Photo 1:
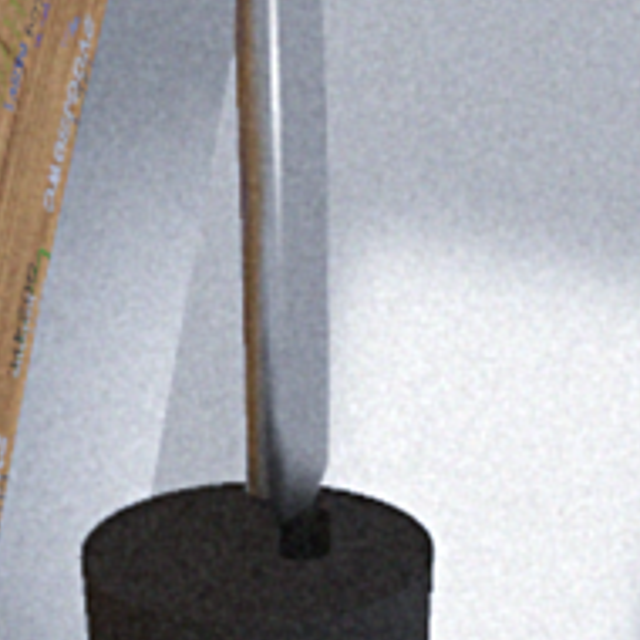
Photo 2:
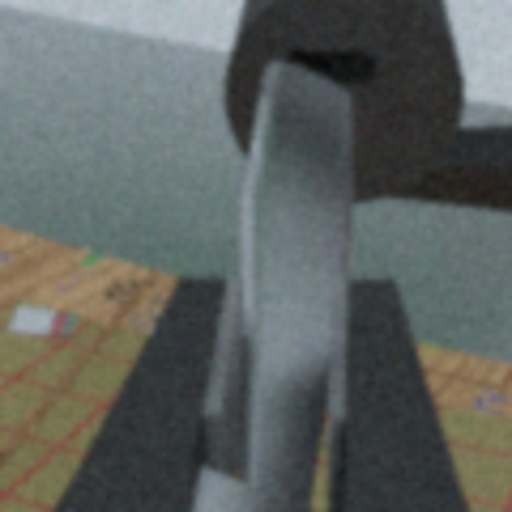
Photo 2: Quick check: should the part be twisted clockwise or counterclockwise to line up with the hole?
counterclockwise

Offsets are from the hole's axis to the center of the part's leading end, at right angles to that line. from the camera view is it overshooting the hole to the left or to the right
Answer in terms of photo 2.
to the left

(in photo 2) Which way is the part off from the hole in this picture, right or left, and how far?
Left, 3 mm

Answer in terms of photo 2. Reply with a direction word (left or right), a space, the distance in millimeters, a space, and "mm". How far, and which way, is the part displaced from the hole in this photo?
left 3 mm

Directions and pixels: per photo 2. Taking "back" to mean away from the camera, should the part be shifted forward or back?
forward

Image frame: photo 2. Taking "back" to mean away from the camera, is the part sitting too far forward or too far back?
too far back

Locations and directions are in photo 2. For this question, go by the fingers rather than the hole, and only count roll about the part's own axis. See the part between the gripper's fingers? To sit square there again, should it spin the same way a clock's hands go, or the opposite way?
It should spin the opposite way to a clock's hands, by 26°.

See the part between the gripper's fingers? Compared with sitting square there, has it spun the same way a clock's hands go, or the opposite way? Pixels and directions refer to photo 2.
It has spun the same way as a clock's hands, by 26°.

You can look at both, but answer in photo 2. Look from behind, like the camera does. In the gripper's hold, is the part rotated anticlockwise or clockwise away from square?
It's rotated clockwise by 26 degrees.
